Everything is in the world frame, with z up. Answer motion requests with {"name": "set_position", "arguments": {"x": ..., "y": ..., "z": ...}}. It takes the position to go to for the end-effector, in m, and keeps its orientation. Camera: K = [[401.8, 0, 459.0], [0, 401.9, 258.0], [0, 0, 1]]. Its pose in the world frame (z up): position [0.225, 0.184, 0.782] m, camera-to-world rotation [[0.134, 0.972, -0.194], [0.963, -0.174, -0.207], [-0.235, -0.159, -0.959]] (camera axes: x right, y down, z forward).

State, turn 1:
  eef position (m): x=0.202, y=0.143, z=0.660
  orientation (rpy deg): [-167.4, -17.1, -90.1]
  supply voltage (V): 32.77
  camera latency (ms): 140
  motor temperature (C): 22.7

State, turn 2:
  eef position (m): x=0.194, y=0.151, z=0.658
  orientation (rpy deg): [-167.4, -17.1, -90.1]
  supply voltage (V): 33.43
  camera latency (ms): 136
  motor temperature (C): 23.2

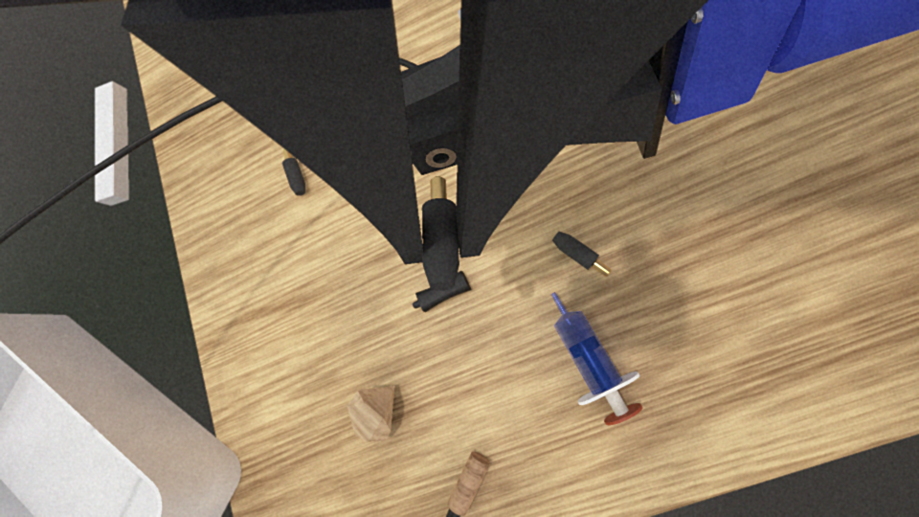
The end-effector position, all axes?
x=0.194, y=0.151, z=0.658
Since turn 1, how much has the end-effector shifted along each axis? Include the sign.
x=-0.008, y=0.008, z=-0.002
